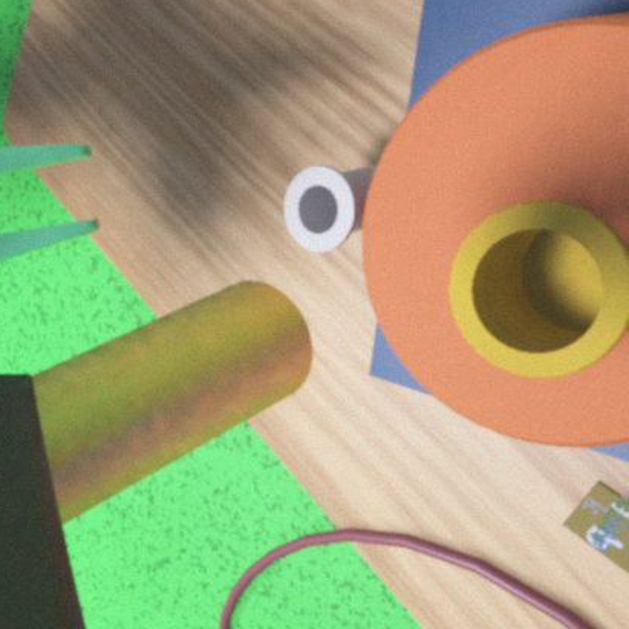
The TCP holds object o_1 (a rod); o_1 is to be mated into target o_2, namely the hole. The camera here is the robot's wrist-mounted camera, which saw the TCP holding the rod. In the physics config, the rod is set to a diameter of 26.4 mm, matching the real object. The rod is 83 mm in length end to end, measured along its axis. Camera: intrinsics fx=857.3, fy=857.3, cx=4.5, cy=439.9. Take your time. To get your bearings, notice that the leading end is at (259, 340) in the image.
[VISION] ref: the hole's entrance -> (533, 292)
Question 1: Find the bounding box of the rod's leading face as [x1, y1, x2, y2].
[210, 280, 312, 398]
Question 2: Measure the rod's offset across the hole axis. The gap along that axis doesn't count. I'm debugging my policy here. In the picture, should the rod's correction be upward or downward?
Downward
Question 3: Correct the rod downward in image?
Yes
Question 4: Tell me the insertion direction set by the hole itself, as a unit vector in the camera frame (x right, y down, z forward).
[0.83, -0.29, 0.47]
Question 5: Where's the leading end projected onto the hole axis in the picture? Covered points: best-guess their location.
(352, 362)
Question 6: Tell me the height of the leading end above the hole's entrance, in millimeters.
63.2
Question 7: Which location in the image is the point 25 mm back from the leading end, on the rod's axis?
(177, 382)
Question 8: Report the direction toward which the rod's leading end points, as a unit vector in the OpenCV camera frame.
[0.79, -0.39, 0.48]
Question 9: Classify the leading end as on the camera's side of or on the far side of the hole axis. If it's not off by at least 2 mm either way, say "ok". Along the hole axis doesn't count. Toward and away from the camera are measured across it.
Far side
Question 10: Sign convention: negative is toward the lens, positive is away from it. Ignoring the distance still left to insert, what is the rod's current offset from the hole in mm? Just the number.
20.2
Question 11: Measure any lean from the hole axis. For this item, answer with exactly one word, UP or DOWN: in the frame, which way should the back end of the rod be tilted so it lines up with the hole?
UP
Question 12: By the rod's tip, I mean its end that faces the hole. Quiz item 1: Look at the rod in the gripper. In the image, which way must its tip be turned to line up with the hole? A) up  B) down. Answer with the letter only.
B
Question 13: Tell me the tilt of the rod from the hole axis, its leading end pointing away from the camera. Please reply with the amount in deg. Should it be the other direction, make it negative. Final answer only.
0.7
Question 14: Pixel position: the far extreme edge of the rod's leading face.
(217, 357)
